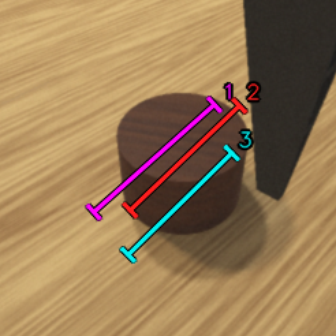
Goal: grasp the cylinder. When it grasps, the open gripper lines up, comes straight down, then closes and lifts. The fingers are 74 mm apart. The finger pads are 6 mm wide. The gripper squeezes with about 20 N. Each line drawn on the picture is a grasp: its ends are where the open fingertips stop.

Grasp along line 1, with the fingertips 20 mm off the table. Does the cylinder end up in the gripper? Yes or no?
Yes
